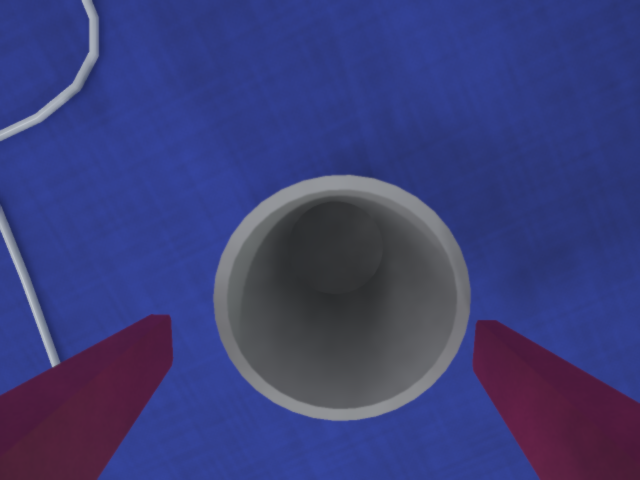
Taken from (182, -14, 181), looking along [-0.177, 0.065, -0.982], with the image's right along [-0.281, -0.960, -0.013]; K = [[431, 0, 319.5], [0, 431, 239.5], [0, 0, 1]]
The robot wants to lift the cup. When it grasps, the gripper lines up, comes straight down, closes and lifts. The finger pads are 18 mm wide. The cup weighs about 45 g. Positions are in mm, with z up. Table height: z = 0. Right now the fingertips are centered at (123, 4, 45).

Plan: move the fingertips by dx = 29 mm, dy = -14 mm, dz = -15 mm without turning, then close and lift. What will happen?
It's held firmly, and lifts cleanly.

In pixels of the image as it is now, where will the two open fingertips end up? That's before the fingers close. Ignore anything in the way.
(196, 238) and (481, 243)

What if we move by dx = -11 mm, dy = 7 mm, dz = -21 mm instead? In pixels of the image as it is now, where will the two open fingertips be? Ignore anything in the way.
(183, 346) and (443, 351)

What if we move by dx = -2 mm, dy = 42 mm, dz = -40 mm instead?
(115, 330) and (349, 334)

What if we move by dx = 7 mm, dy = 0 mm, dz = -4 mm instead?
(169, 315) and (465, 320)

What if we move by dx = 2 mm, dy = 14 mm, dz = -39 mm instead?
(170, 304) and (408, 308)

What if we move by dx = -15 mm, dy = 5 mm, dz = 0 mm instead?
(172, 382) and (468, 387)

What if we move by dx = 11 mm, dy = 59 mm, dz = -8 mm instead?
(16, 344) and (299, 349)
